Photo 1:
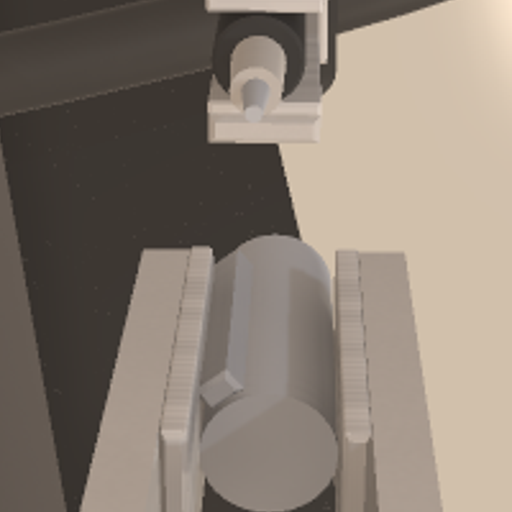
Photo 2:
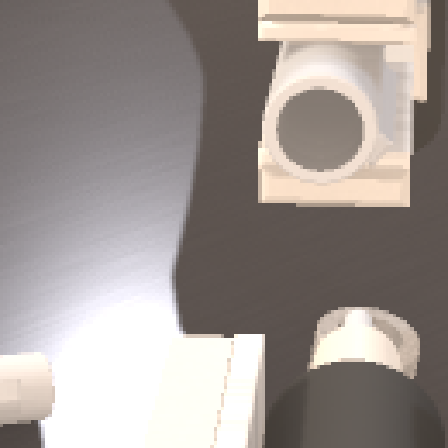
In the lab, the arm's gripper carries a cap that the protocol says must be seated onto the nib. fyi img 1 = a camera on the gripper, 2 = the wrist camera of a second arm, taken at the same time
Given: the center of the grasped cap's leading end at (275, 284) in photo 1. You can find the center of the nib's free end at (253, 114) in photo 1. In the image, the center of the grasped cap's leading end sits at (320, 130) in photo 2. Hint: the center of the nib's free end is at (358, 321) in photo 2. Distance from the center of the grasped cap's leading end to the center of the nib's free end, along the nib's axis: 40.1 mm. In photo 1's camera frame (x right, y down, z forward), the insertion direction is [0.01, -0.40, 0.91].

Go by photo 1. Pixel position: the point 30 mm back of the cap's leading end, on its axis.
(269, 431)
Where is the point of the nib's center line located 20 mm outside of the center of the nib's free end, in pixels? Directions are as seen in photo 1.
(248, 172)
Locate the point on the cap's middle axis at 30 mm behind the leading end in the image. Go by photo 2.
(333, 48)
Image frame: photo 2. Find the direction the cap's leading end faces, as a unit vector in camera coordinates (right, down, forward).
[-0.04, 0.39, -0.92]
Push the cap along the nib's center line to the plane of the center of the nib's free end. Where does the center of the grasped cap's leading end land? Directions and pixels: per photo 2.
(304, 281)
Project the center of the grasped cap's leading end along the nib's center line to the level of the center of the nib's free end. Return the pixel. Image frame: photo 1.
(281, 147)
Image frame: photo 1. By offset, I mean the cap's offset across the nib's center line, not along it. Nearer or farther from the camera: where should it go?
nearer
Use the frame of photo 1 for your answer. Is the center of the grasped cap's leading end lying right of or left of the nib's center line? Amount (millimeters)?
Right, 4.0 mm
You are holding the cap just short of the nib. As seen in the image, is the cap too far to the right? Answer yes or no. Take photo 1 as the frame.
Yes
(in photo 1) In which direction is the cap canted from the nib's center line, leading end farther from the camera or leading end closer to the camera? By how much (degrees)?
Farther, 1°
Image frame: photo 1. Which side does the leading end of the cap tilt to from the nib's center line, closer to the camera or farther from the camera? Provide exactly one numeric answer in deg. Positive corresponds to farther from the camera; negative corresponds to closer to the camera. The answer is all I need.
1
